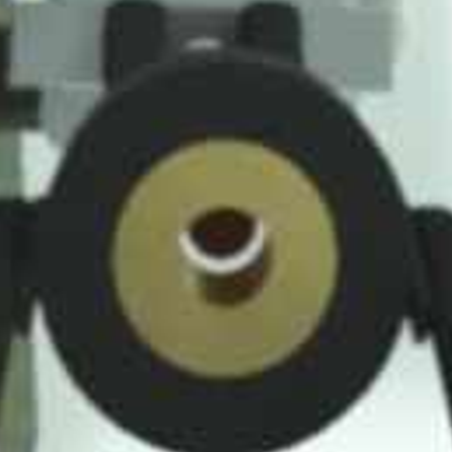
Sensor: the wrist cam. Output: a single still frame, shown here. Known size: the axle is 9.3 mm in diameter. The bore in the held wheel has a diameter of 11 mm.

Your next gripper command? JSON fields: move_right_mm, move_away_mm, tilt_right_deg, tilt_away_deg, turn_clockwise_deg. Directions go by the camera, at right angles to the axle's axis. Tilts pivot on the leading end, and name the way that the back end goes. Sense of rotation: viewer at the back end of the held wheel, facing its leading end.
{"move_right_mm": 0.1, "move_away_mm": 0.0, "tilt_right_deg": 0, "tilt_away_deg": 0, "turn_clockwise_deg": 0}
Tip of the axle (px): [221, 221]
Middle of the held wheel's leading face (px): [221, 224]
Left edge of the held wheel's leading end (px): [47, 248]
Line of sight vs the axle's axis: 17 degrees
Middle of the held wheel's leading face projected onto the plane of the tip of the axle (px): [221, 221]
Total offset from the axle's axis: 0.1 mm
